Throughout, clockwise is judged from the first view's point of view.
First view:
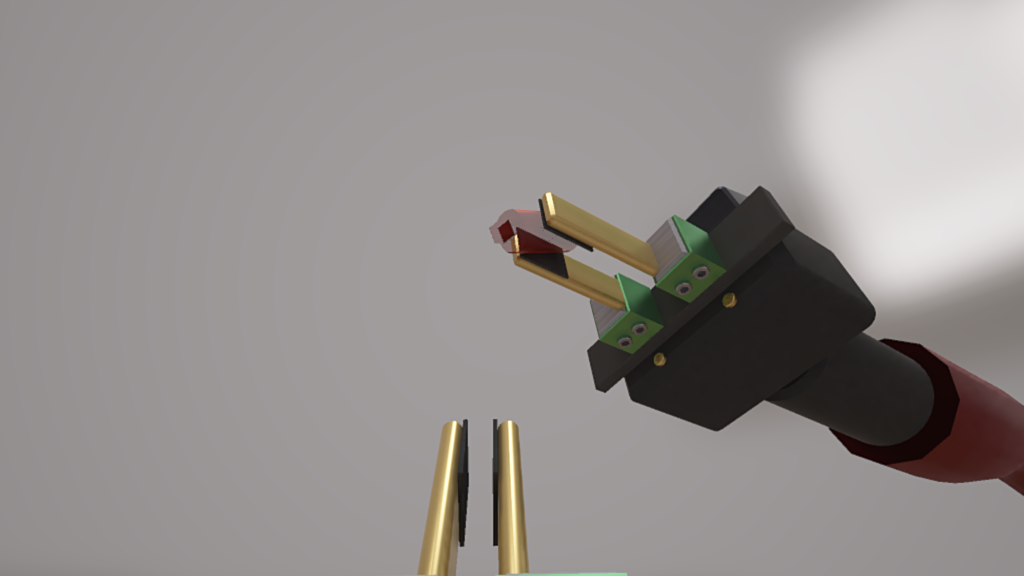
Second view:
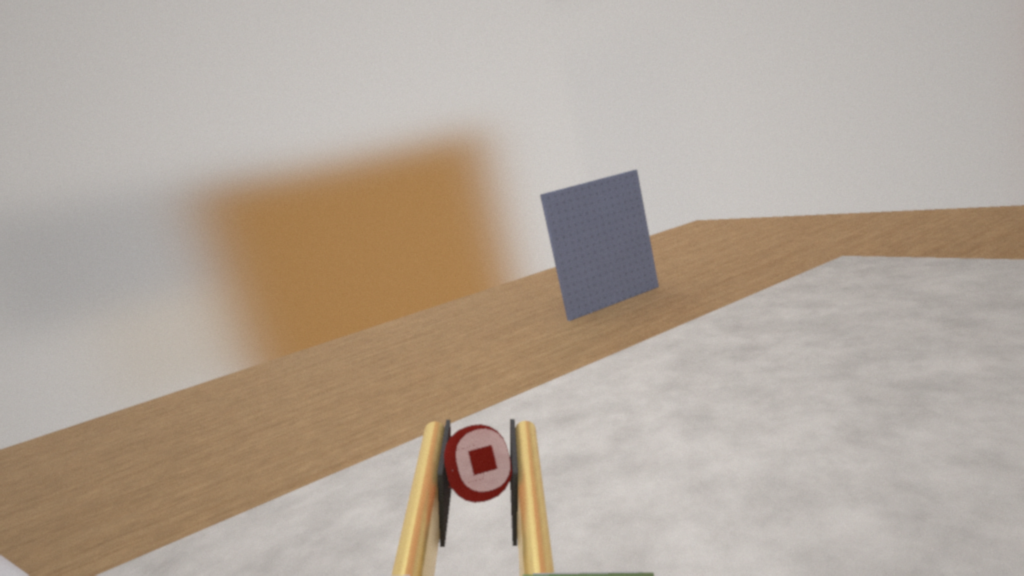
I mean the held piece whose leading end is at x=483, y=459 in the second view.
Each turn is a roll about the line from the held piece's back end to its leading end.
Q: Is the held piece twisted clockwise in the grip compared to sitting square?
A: yes
